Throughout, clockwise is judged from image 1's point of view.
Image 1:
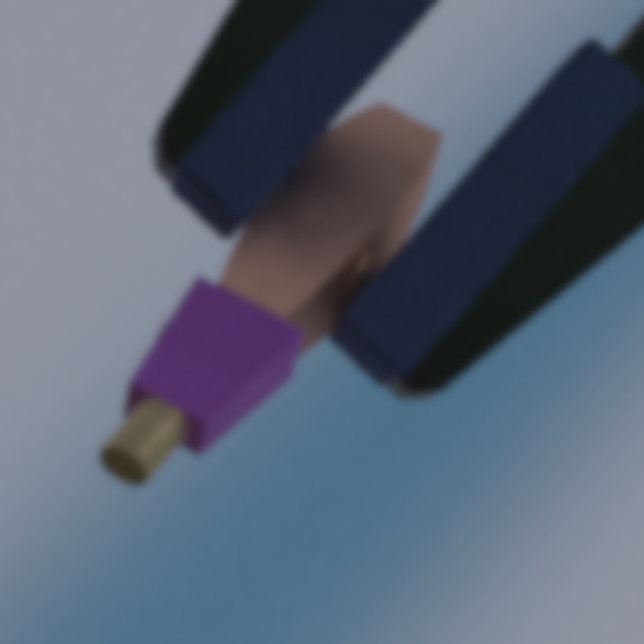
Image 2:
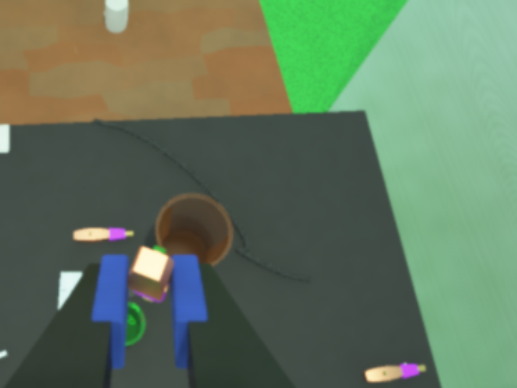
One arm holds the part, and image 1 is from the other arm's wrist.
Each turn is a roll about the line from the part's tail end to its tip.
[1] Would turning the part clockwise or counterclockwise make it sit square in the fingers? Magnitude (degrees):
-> clockwise, 21°
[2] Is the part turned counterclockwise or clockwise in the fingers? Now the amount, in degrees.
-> counterclockwise, 21°
